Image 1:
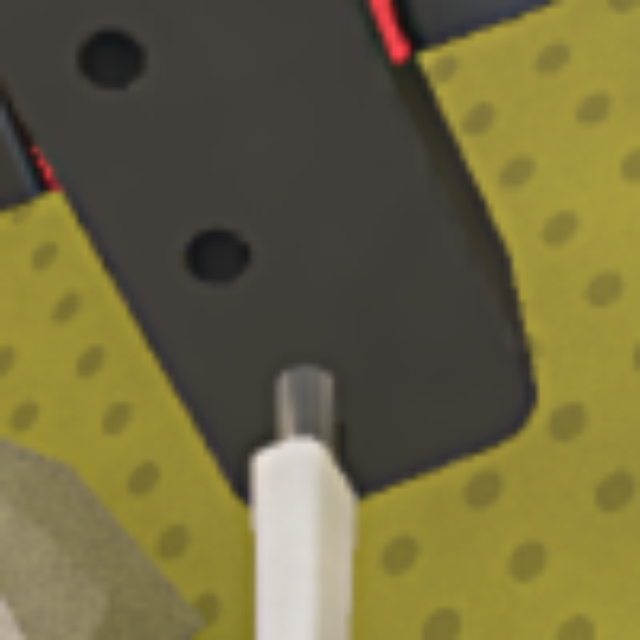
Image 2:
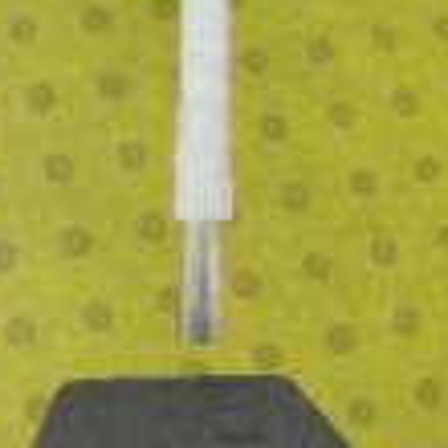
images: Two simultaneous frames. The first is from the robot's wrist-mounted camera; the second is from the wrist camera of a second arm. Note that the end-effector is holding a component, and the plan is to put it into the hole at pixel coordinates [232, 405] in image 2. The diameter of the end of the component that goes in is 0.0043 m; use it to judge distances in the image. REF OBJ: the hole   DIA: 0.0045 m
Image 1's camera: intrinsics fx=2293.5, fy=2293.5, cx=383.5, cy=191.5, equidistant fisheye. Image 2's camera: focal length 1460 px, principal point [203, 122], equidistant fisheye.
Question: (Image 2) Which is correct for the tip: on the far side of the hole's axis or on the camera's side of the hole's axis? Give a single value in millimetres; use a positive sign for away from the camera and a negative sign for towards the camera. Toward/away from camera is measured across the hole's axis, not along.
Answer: +9.7
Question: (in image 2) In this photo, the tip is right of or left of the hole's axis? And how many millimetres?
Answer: left, 2.8 mm
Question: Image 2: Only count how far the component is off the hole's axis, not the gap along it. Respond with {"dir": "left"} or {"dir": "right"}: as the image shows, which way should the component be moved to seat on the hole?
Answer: {"dir": "right"}
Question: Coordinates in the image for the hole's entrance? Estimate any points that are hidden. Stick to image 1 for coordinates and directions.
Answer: [217, 259]
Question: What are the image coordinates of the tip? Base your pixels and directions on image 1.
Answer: [305, 389]
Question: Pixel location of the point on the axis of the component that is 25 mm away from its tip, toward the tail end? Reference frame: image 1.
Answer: [303, 612]
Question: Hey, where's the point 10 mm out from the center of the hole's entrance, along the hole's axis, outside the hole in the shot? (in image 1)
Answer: [215, 330]
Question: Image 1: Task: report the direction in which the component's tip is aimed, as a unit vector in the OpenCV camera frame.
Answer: [-0.02, -0.49, 0.87]
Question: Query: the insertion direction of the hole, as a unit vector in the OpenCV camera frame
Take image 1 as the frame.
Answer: [-0.05, -0.46, 0.89]
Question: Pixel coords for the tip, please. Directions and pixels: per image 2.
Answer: [200, 341]
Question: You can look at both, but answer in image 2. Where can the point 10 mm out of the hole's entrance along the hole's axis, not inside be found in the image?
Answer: [229, 295]
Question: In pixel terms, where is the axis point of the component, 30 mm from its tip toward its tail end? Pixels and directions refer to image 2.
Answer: [204, 30]
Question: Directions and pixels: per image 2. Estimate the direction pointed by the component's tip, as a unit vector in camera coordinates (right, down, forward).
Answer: [-0.01, 1.00, -0.07]
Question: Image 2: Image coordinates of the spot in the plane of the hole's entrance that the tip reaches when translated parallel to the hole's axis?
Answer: [201, 392]
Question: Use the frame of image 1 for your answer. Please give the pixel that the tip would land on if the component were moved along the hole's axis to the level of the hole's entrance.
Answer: [304, 354]
